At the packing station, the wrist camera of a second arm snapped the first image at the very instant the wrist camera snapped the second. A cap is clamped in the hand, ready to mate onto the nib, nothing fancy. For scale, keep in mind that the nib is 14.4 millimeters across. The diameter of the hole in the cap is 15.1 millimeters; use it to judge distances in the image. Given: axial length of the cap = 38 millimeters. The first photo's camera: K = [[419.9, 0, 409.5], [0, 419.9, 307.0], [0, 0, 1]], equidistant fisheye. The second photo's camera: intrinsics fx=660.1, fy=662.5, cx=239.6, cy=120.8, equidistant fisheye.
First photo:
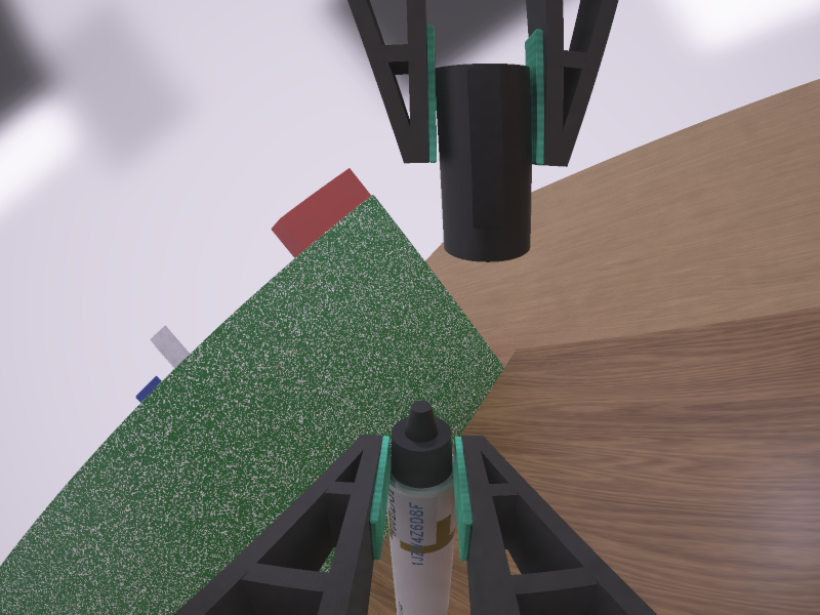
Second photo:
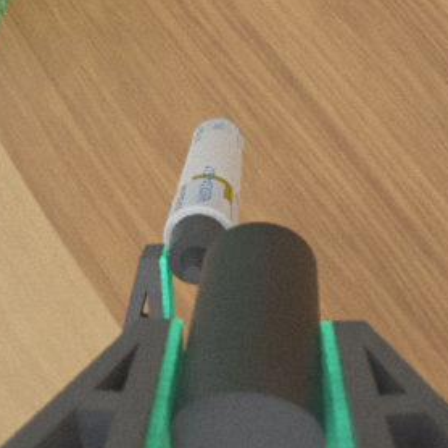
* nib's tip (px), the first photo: [421, 406]
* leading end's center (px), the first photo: [486, 246]
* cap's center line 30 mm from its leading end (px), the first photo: [483, 107]
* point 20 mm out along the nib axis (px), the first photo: [420, 318]
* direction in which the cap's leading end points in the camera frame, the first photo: [0.07, 0.88, 0.46]
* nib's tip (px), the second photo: [193, 274]
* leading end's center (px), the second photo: [260, 269]
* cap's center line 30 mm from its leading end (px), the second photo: [249, 399]
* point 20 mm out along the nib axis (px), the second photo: [184, 324]
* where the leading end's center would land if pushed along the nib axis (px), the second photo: [259, 202]
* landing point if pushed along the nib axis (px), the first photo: [481, 365]

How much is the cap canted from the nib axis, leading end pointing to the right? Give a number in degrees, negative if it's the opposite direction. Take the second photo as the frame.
+2

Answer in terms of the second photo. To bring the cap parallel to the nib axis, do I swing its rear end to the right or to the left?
right

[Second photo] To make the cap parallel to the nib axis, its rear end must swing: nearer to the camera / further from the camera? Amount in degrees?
nearer, 6 degrees

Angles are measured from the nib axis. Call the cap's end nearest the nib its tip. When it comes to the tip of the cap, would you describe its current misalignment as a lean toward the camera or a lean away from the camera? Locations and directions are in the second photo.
Toward

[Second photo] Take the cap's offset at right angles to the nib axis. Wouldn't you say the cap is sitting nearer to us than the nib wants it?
Yes

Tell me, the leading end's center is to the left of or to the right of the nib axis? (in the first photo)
right

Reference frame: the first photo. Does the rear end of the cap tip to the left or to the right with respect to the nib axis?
left

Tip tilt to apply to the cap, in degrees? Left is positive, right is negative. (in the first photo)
+2°

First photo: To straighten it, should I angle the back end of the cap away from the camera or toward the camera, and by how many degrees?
Away from the camera, 6 degrees

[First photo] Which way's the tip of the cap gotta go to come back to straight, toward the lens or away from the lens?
Toward
